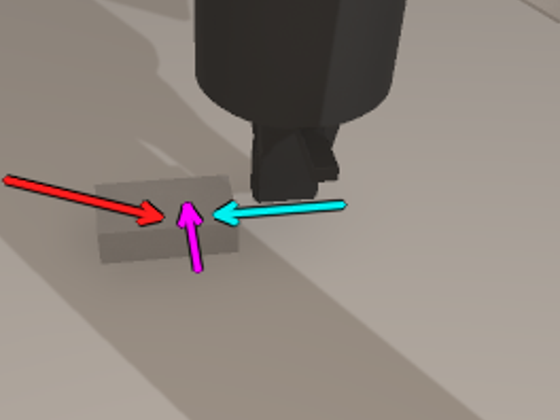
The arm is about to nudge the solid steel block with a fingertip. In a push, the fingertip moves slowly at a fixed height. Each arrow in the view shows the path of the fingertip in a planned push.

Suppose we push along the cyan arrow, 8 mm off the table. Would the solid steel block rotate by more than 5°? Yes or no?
No
